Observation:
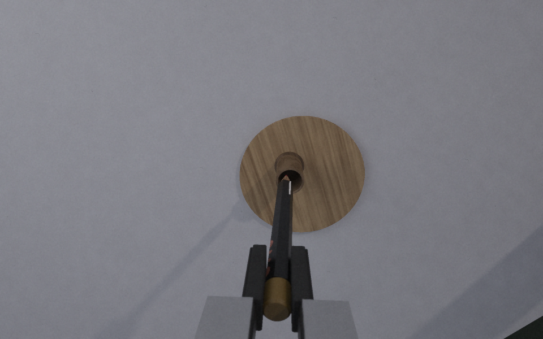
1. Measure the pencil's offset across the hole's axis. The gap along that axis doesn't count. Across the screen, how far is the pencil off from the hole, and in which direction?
2.7 mm to the left

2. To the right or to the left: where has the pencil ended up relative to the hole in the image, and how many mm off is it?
To the left, 2.7 mm

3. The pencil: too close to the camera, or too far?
Too close

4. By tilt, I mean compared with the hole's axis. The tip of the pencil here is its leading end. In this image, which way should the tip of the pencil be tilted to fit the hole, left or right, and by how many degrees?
Left, 2 degrees

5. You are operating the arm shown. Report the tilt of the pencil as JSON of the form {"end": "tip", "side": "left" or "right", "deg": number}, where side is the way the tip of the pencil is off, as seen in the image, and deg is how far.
{"end": "tip", "side": "right", "deg": 2}
